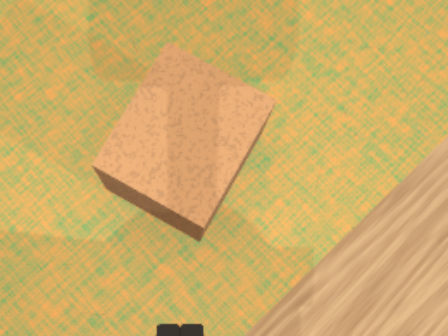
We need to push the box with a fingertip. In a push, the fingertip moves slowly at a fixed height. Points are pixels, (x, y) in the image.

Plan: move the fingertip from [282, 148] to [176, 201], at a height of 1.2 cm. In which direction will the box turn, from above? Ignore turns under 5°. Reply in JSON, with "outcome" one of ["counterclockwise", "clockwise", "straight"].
{"outcome": "clockwise"}
